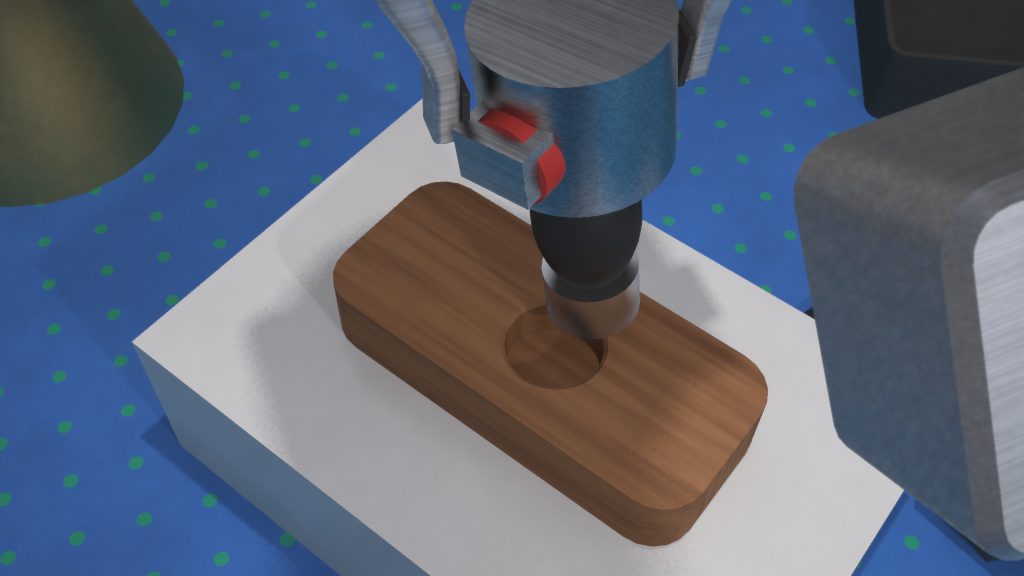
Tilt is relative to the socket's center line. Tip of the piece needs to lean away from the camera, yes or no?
Yes
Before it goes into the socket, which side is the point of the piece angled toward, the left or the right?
It's angled toward the right.
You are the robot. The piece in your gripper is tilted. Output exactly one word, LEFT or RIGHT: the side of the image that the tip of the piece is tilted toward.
RIGHT
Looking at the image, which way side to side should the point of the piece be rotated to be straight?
Left
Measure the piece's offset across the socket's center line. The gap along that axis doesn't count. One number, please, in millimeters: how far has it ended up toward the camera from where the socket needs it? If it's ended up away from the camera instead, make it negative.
-8.8 mm
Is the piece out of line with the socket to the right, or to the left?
right
